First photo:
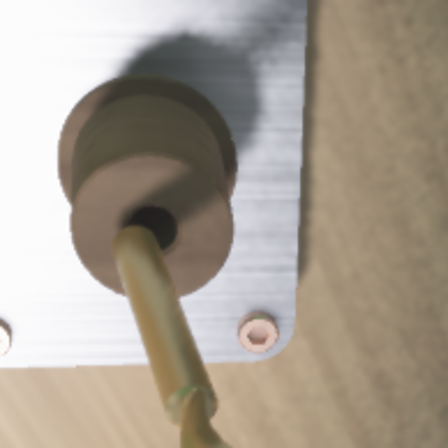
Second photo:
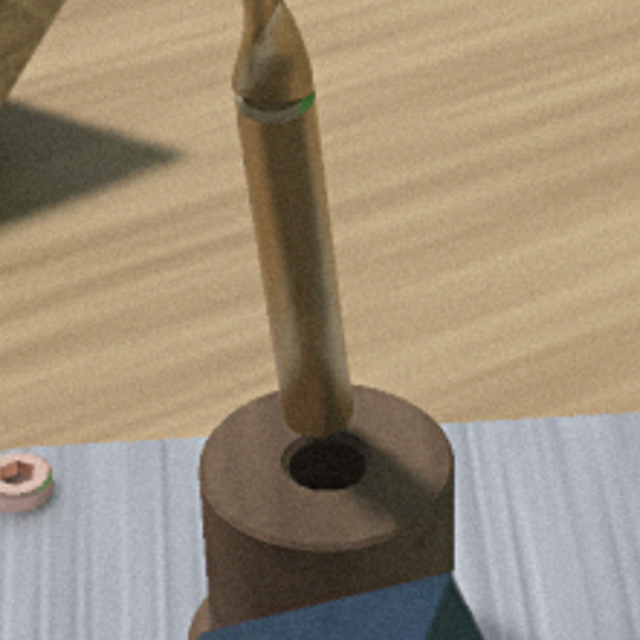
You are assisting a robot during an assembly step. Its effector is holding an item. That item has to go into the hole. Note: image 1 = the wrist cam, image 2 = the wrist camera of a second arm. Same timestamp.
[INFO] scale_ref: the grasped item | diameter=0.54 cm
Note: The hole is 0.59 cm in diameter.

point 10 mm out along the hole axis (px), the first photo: [155, 269]
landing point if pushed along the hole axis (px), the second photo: [319, 440]
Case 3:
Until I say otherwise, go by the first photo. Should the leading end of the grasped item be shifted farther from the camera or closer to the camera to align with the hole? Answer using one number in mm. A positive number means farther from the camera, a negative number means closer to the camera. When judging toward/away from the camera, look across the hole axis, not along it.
-0.4
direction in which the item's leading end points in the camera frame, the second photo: [-0.01, 0.63, 0.78]
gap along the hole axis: 2.5 mm
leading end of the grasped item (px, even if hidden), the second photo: [318, 415]
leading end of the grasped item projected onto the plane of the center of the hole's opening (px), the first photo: [133, 234]
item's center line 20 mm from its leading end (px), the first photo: [167, 337]
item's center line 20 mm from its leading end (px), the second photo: [292, 229]
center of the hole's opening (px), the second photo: [327, 460]
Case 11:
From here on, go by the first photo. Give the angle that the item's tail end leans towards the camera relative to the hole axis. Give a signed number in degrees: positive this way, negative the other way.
-4
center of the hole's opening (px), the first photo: [153, 231]
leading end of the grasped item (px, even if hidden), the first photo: [133, 244]
